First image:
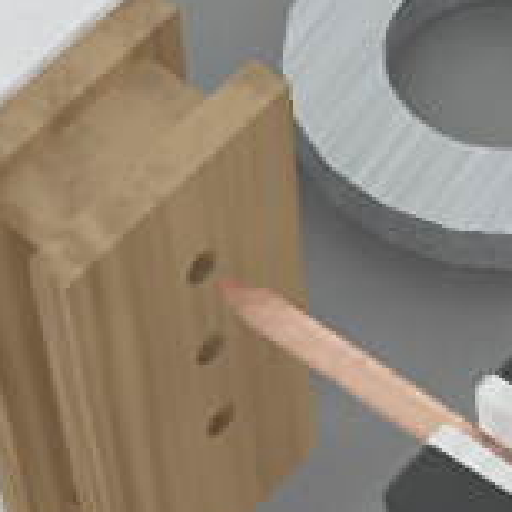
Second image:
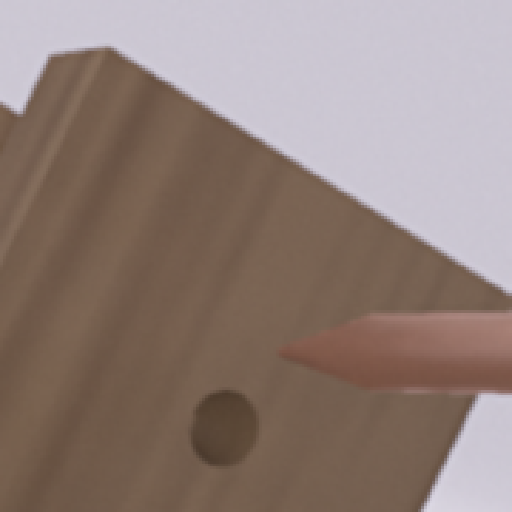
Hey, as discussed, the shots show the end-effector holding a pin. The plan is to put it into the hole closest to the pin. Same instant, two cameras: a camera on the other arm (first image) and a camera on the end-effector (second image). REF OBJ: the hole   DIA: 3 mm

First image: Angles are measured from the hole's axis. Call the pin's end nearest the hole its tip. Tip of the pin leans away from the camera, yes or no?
Yes
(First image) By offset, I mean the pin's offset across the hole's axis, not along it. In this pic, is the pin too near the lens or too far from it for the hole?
Too near
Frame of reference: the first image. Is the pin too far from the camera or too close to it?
Too close to the camera, by 3.1 mm.
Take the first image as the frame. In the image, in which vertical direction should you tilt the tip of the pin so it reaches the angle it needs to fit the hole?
Up
